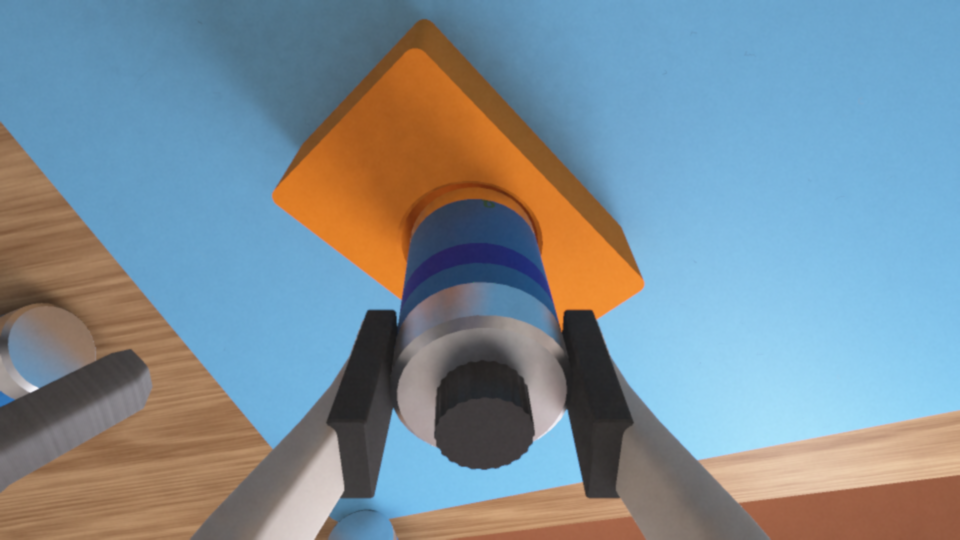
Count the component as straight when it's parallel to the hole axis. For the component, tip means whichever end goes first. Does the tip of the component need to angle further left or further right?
Further right

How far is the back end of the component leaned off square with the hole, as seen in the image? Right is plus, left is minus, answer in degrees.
2°

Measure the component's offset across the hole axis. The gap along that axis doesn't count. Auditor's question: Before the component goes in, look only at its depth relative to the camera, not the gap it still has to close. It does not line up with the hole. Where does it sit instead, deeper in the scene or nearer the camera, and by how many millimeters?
Nearer the camera, 3 mm

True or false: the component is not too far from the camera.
True

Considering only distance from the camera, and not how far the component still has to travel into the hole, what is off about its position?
It is too close to the camera

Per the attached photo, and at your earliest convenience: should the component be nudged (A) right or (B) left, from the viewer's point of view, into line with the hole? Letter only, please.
B

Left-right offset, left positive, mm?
-1 mm

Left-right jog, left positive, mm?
1 mm

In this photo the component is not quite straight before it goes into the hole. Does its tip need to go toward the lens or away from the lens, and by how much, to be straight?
Toward the lens, 5°
